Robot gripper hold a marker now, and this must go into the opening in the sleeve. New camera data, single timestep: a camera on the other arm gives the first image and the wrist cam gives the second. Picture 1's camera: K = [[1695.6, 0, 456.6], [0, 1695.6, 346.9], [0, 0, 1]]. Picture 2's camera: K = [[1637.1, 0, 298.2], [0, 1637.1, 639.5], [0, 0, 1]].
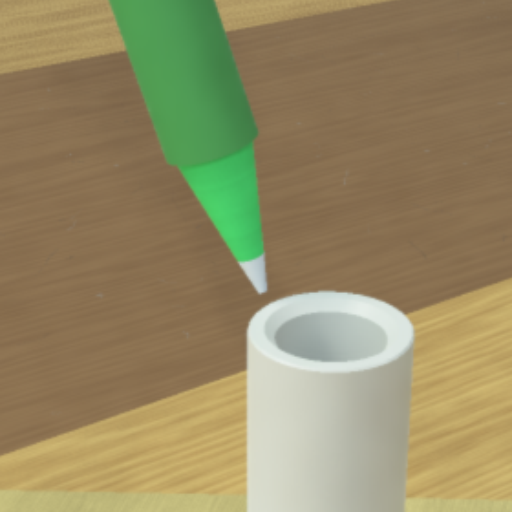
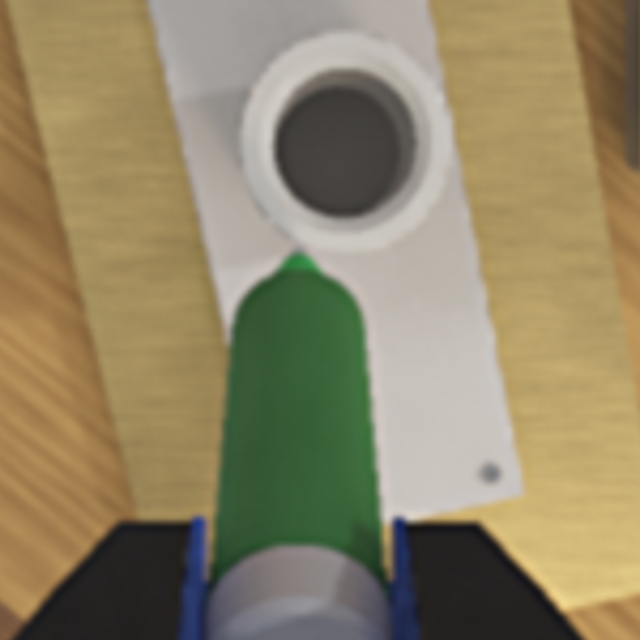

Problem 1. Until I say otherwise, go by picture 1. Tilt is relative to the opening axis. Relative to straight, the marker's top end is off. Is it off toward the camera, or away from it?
away
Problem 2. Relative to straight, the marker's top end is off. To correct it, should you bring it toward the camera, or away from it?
toward
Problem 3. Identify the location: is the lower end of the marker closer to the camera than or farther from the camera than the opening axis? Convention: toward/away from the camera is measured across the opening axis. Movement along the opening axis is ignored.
Farther
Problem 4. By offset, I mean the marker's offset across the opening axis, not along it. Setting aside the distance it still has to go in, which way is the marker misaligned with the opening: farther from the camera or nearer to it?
Farther
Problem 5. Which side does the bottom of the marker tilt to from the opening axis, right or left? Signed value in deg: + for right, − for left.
18.1
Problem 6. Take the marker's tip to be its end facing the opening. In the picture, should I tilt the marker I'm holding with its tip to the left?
Yes
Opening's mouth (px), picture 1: (331, 328)
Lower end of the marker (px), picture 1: (262, 290)
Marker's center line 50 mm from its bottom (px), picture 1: (174, 35)
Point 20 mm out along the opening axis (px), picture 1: (334, 229)
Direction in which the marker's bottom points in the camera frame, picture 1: [0.26, 0.87, 0.41]
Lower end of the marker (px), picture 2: (298, 251)
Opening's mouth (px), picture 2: (345, 143)
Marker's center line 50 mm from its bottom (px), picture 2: (298, 403)
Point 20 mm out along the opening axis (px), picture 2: (350, 137)
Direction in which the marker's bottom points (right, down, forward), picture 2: [0.00, -0.55, 0.83]
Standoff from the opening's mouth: 2 mm
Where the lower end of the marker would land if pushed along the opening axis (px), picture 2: (298, 251)
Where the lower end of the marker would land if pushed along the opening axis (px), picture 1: (262, 302)
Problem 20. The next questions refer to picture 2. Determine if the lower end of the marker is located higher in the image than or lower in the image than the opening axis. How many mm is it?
Lower, 15 mm
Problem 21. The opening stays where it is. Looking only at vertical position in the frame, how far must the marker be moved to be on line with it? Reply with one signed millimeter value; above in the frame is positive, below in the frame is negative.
+15 mm
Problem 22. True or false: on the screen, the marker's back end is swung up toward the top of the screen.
False
